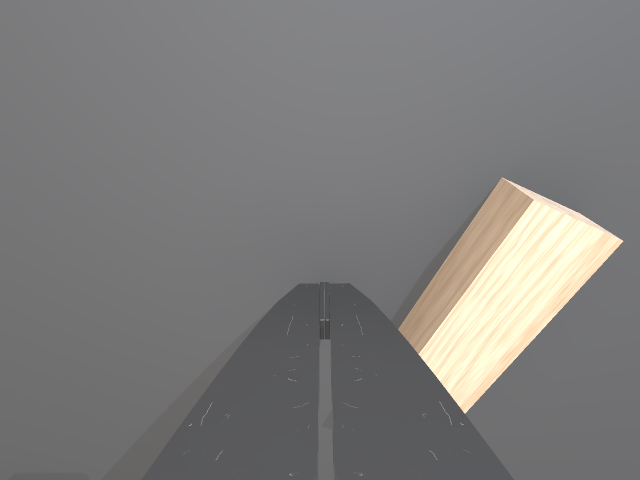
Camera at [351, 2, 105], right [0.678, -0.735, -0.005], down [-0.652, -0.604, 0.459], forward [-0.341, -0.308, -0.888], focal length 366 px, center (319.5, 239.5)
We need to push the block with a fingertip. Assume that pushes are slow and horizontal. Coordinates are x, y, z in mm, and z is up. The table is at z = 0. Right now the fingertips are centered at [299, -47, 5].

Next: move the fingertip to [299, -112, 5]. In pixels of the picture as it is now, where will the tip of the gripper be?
[447, 386]

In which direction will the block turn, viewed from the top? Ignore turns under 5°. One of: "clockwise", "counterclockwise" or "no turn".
counterclockwise

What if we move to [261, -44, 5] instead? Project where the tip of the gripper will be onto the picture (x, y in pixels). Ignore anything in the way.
[247, 350]
